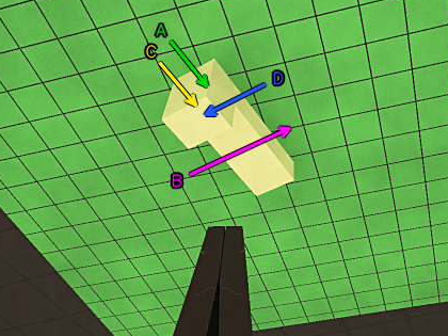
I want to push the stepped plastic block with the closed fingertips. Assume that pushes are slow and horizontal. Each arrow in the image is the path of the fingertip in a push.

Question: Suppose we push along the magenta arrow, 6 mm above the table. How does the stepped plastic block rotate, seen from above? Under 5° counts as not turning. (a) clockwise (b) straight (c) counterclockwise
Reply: c
